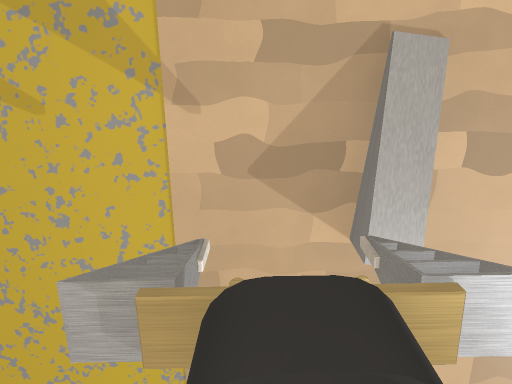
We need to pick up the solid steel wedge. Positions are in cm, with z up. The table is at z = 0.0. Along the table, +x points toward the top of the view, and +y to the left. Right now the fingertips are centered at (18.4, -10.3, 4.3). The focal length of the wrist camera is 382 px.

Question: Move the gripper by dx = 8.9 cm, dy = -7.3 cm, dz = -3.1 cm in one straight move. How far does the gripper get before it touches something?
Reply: All the way

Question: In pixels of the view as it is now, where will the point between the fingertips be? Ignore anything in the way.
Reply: (442, 37)

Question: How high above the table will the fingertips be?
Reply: 1.2 cm
